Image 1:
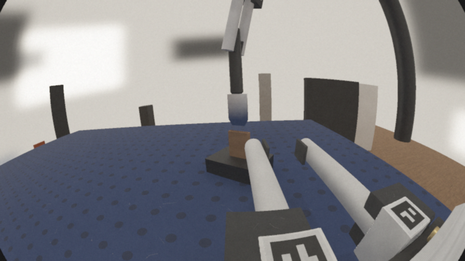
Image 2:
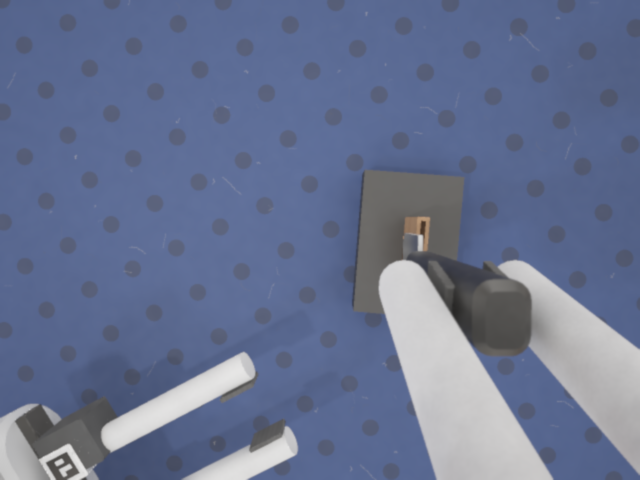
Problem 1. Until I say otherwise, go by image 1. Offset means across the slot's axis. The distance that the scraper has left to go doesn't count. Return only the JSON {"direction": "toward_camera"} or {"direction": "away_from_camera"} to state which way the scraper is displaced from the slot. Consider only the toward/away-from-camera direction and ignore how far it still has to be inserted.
{"direction": "toward_camera"}

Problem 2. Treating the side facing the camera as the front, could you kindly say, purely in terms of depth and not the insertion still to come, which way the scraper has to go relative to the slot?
Toward the back

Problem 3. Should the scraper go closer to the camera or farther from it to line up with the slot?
Farther
